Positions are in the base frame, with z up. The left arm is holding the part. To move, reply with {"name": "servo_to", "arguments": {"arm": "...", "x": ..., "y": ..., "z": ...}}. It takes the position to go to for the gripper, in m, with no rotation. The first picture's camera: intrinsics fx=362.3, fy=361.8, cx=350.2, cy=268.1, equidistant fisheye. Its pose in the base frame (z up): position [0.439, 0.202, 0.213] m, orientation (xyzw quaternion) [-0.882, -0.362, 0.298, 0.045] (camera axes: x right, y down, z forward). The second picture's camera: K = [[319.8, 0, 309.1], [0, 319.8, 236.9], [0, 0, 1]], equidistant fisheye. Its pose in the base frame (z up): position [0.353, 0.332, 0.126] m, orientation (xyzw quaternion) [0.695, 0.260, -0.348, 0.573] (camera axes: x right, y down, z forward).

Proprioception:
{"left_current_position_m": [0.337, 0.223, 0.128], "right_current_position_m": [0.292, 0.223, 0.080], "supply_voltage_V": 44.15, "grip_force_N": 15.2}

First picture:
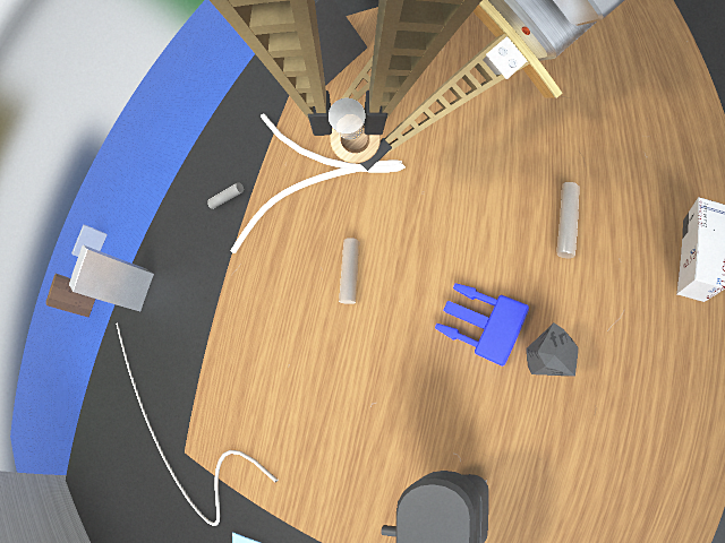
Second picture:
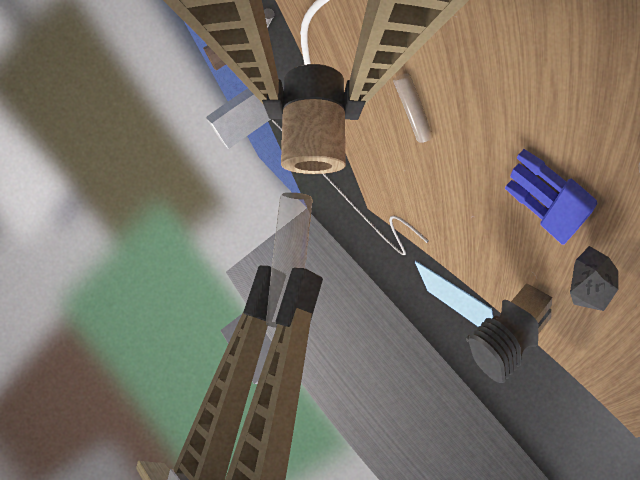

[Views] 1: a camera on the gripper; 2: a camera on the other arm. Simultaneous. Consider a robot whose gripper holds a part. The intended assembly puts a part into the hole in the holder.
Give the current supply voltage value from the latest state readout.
44.15 V
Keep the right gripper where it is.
{"name": "servo_to", "arguments": {"arm": "right", "x": 0.292, "y": 0.223, "z": 0.080}}
